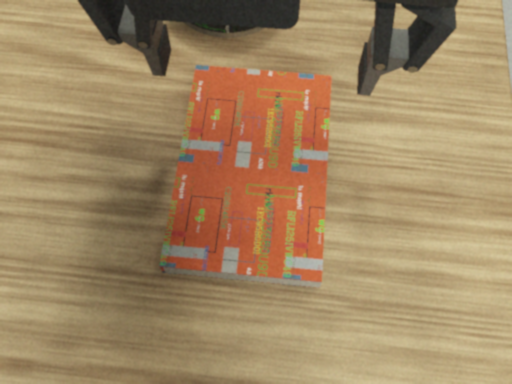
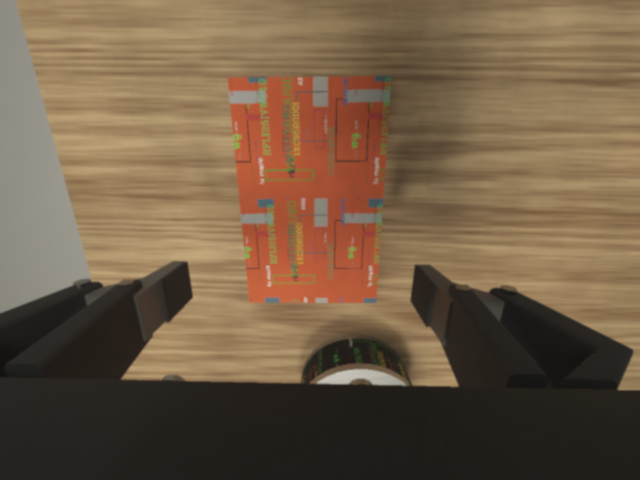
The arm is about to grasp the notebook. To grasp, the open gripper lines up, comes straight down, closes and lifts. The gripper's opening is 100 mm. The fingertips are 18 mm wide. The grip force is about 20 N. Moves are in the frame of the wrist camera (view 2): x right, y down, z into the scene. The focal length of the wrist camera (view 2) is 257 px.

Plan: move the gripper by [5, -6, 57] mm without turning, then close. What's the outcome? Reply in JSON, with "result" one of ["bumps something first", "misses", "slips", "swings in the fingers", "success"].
{"result": "success"}

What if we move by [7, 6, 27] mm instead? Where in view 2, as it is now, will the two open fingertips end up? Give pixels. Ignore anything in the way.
[227, 283] and [407, 286]
